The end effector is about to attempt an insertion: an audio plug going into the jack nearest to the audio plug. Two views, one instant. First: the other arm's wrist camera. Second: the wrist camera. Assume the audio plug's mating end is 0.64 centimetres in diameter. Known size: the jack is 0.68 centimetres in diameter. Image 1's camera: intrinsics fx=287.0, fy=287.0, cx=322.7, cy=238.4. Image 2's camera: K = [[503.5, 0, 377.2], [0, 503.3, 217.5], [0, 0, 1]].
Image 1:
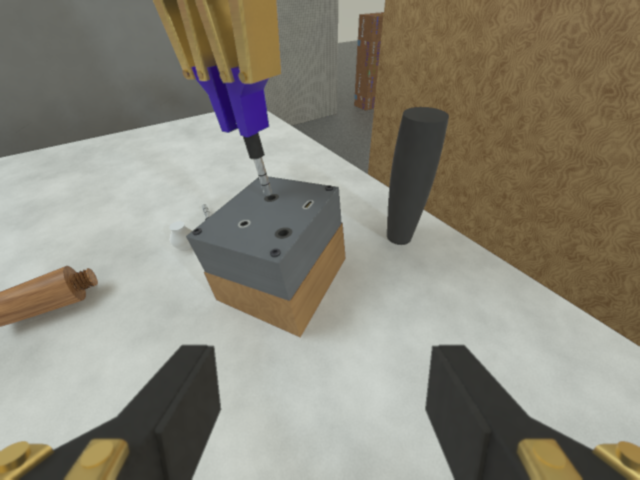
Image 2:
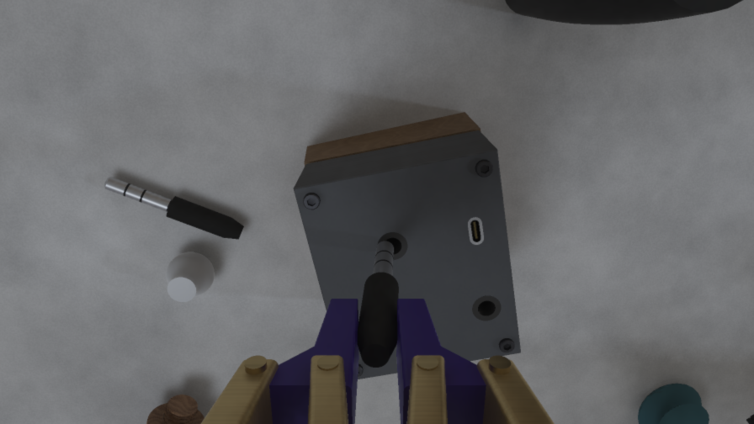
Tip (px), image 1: [268, 194]
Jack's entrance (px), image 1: [271, 197]
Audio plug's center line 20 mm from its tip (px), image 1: [261, 169]
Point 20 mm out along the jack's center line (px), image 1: [265, 173]
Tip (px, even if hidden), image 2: [385, 247]
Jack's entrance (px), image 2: [392, 246]
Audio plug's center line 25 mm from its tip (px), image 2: [382, 279]
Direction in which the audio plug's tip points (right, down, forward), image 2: [0.05, -0.35, 0.93]
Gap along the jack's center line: 2 mm
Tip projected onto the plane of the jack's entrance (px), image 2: [385, 245]
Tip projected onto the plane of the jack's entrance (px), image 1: [269, 196]
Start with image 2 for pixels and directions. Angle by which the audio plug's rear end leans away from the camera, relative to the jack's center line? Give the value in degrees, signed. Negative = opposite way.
-0.3
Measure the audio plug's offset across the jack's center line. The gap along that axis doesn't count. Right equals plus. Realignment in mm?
3 mm
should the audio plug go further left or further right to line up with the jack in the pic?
further right
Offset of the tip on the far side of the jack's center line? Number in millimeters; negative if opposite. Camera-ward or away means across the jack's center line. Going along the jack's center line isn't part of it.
0
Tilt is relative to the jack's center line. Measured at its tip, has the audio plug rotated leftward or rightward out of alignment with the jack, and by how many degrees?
Rightward, 2.9°
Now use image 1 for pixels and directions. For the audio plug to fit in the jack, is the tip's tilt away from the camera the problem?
No
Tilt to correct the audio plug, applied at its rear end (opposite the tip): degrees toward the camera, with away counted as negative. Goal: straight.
2.4°
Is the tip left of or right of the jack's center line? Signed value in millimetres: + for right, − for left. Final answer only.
-2
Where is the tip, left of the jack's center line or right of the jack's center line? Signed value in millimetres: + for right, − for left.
-2
